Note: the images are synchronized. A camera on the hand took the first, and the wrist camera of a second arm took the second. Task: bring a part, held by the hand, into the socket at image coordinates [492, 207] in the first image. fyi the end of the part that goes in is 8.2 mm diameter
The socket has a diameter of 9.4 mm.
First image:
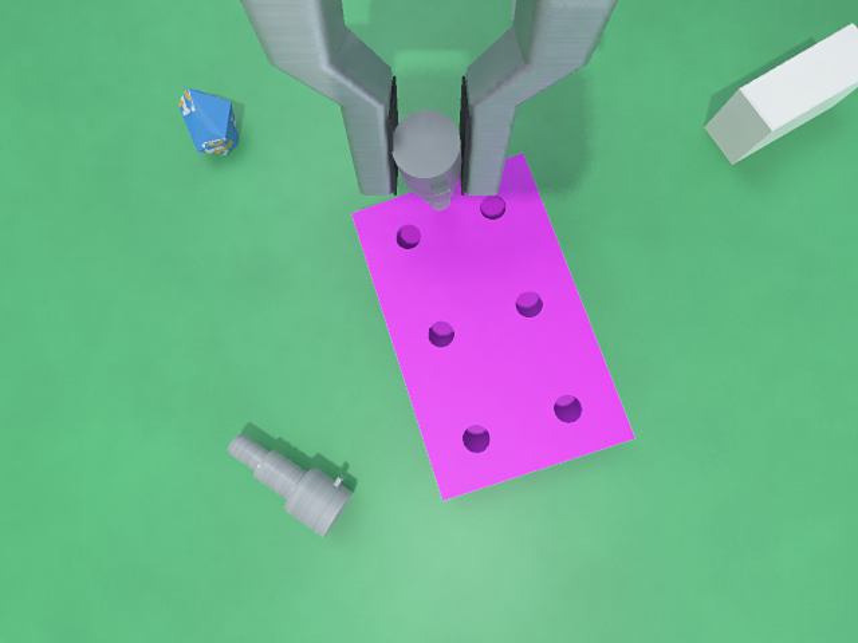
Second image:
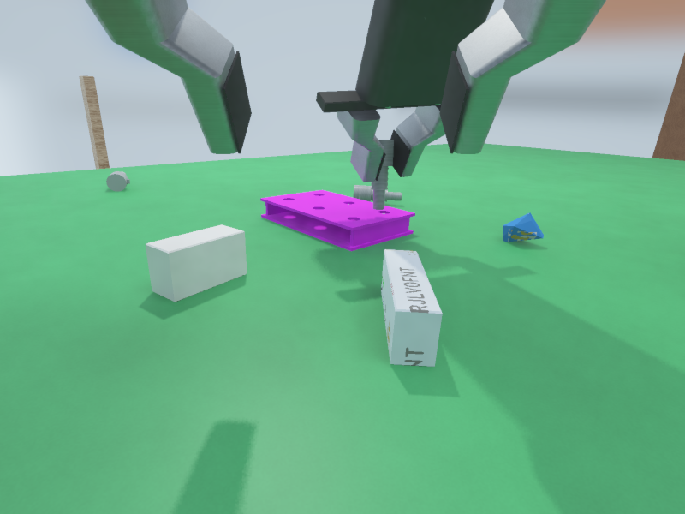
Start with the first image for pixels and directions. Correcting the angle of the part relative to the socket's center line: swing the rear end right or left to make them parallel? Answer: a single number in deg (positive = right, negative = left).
+1
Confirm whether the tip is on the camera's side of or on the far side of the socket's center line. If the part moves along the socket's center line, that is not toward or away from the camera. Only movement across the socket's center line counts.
Far side
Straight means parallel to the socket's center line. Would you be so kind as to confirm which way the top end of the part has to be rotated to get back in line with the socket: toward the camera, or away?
Away
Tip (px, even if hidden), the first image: (439, 199)
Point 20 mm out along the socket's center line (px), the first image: (496, 183)
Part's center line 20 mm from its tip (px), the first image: (434, 180)
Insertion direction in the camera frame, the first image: [0.09, 0.14, 0.99]
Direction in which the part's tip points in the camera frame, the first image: [0.10, 0.04, 0.99]
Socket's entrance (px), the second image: (353, 218)
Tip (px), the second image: (378, 209)
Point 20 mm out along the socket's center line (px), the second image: (355, 190)
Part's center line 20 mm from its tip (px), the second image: (379, 180)
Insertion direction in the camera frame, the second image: [-0.04, 0.93, 0.36]
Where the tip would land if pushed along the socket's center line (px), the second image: (378, 217)
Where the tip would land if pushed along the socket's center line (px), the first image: (440, 206)
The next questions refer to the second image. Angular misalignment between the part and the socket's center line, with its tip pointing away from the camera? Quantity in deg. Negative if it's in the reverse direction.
-5
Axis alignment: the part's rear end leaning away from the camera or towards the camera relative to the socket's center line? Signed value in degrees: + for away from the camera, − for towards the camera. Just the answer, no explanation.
+5
